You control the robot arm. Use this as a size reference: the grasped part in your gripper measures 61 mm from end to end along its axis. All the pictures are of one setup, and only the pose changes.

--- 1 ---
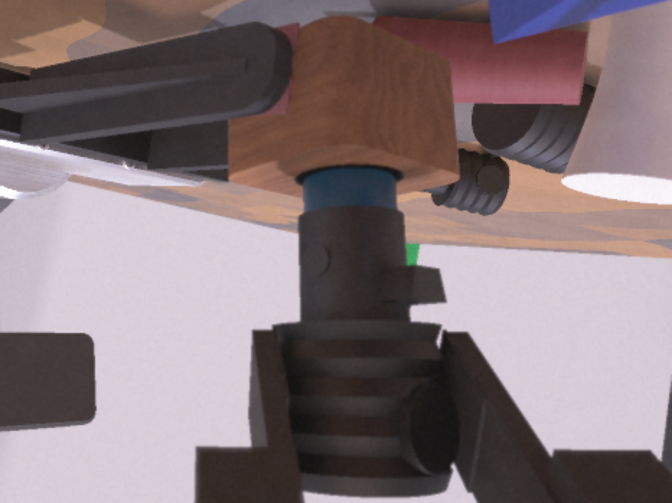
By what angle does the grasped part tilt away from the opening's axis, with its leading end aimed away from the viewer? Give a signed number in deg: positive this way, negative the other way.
0

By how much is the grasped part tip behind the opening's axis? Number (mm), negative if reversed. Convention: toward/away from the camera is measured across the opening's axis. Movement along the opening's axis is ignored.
0.0

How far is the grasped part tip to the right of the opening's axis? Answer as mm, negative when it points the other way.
0.0
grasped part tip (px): [348, 180]
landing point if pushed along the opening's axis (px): [348, 178]
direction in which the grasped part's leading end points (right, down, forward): [0.01, -0.96, 0.27]

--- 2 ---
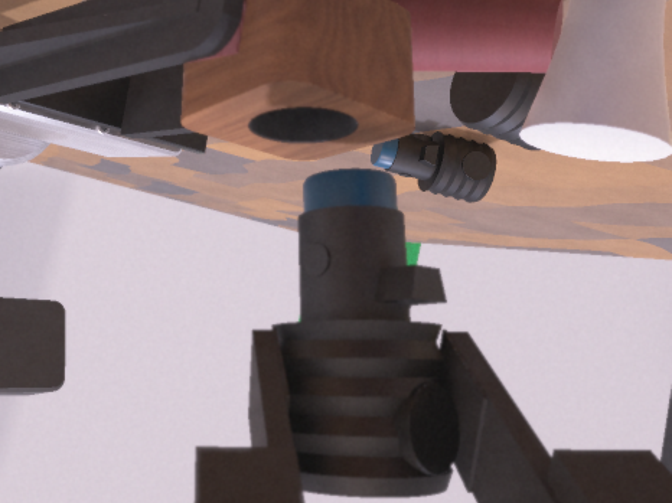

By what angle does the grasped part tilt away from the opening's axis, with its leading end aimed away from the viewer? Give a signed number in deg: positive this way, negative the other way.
0

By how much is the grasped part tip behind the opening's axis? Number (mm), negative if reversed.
+6.5

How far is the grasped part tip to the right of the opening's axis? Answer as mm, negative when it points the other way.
+9.6
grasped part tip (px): [348, 180]
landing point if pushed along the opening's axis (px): [348, 135]
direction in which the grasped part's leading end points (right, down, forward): [0.01, -0.96, 0.27]

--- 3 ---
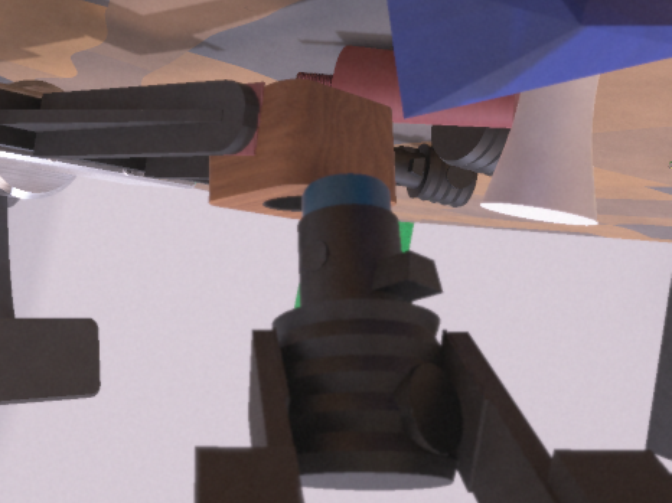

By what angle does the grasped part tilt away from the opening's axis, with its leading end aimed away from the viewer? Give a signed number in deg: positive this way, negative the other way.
+15

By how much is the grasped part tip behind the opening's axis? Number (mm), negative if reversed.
-26.2

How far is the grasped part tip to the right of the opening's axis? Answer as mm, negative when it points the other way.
+9.4
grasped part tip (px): [345, 192]
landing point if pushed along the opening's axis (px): [344, 181]
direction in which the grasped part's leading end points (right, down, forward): [0.03, -0.88, 0.48]

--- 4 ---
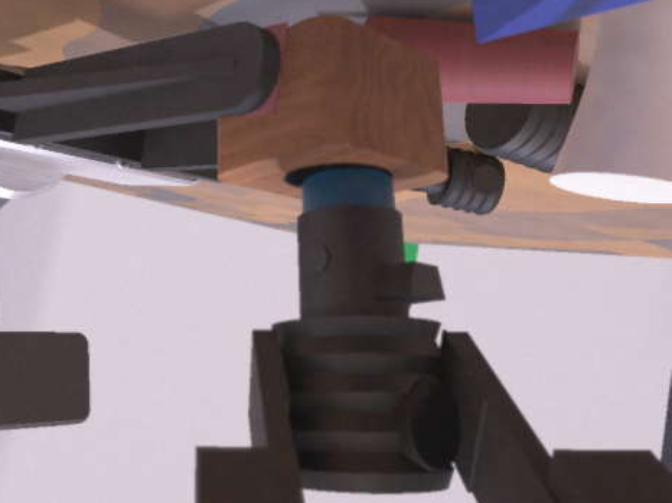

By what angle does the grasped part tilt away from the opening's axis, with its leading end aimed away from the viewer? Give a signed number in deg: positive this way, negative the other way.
+2

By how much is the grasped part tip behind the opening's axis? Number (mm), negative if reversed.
+1.6

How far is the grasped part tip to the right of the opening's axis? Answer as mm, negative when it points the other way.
+2.0
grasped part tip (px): [346, 181]
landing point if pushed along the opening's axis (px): [346, 179]
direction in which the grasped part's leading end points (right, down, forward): [0.01, -0.95, 0.31]

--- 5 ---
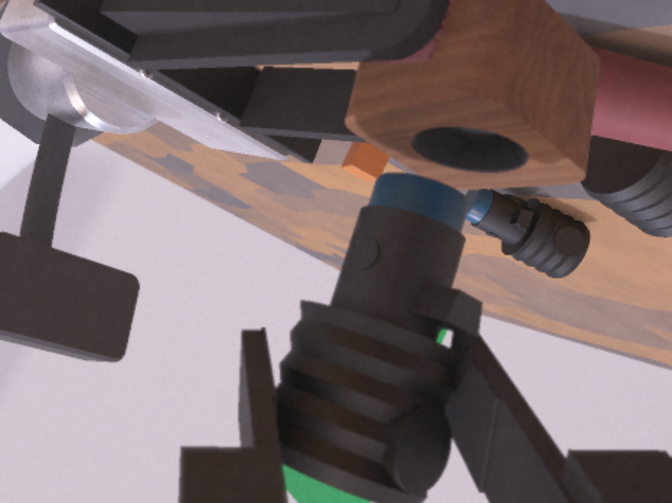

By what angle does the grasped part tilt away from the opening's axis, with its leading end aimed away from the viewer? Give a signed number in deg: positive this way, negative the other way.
-3

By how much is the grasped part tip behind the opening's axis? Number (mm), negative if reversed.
+4.1

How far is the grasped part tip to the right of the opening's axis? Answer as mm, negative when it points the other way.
-7.4
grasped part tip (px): [422, 189]
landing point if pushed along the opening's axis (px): [430, 152]
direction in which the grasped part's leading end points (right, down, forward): [0.34, -0.92, 0.21]

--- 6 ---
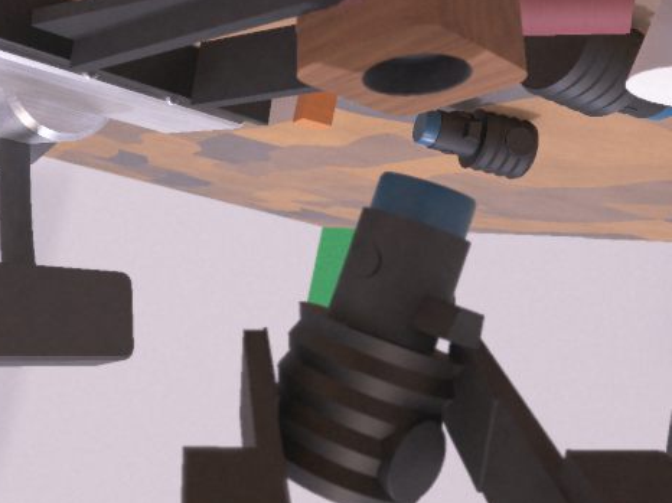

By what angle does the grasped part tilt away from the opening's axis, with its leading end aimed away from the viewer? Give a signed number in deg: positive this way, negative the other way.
-7

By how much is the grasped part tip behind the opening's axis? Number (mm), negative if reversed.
-3.9

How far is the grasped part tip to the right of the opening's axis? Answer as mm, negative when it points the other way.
+1.4
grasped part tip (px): [428, 187]
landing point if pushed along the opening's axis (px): [422, 68]
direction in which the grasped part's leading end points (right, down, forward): [0.33, -0.94, 0.04]
